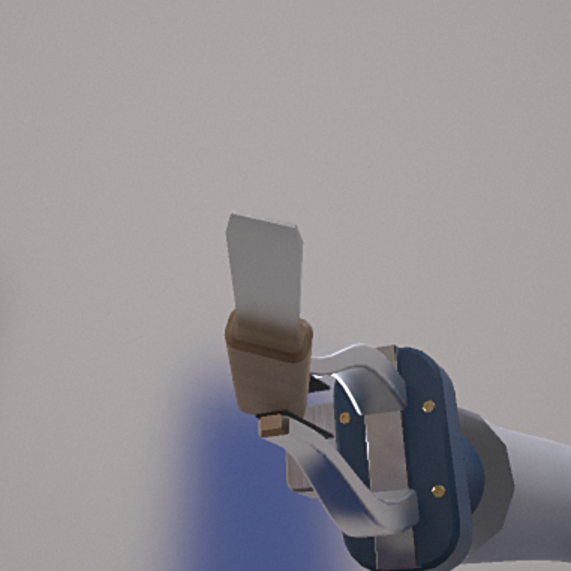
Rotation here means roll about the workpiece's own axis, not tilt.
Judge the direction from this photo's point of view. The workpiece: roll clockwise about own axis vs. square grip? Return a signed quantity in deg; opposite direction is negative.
17

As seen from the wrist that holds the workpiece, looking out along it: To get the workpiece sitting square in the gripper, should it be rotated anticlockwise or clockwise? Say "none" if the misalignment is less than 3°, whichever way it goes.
Clockwise

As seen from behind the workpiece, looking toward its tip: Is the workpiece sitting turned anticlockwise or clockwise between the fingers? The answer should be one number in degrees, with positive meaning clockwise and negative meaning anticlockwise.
-17
